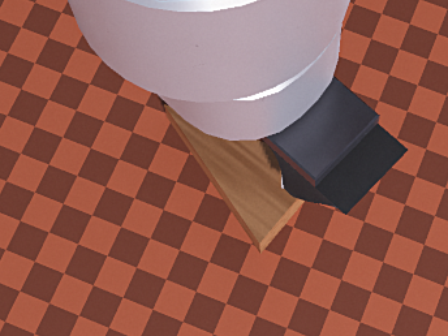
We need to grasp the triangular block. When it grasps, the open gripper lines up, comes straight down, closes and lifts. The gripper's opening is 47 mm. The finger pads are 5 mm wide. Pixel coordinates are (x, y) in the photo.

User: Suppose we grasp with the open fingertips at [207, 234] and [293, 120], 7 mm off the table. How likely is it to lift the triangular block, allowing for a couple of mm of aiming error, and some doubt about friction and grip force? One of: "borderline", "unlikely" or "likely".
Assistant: likely
